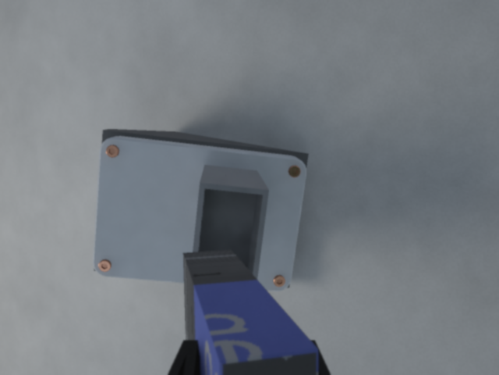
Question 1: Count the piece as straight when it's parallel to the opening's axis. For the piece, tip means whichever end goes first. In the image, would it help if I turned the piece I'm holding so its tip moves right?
Yes
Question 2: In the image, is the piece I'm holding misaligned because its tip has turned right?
No
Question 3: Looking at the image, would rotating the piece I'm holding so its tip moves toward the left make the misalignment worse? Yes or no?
Yes
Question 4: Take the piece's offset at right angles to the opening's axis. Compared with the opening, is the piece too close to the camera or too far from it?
Too far
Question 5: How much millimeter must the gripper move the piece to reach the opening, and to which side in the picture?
5.9 mm to the right
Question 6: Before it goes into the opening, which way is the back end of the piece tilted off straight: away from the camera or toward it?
The back end is tilted 7° toward the camera.
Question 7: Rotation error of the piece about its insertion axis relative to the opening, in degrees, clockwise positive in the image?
-7
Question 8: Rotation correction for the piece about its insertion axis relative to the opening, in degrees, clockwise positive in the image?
+7
